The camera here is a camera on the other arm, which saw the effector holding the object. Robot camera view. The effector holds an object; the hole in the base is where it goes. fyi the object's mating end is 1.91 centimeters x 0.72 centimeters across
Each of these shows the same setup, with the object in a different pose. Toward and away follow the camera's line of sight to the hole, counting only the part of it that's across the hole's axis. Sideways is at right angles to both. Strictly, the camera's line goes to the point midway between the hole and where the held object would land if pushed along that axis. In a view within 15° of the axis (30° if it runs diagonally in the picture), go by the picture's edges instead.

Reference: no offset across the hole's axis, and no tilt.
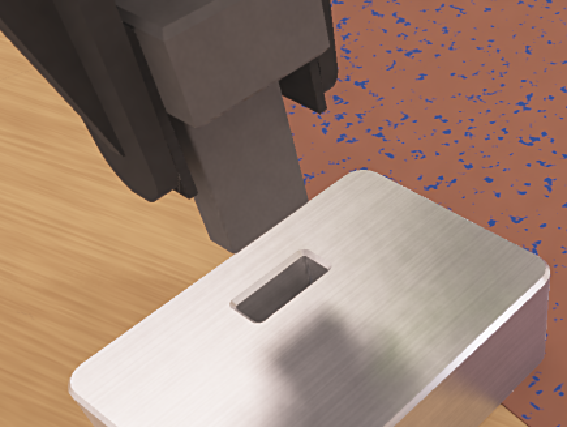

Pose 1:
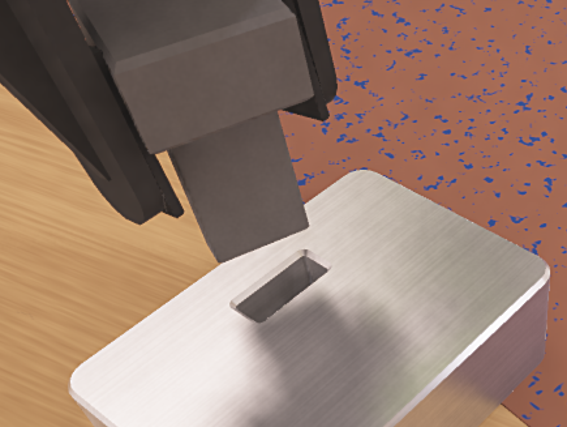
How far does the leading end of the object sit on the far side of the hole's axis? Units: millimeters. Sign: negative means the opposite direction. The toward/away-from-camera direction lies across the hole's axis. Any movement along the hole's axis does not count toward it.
2.5
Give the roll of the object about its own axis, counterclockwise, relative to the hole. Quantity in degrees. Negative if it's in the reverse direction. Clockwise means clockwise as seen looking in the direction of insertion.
-20
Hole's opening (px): x=281, y=284
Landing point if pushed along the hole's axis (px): x=273, y=278

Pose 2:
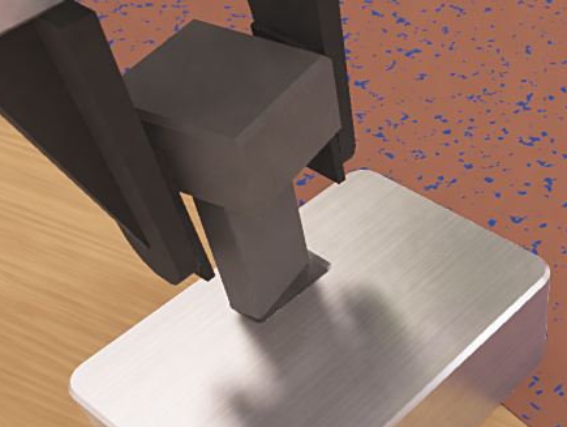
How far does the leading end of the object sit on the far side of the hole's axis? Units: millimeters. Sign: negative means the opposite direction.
0.0
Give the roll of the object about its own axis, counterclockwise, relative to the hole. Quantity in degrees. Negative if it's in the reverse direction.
15
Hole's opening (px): x=281, y=284
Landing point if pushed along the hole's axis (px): x=272, y=287

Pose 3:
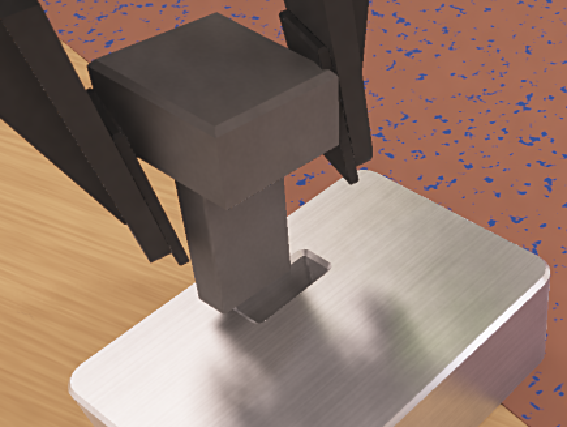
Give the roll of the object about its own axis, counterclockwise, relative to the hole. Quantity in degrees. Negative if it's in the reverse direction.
4
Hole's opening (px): x=281, y=284
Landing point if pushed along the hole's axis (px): x=248, y=291
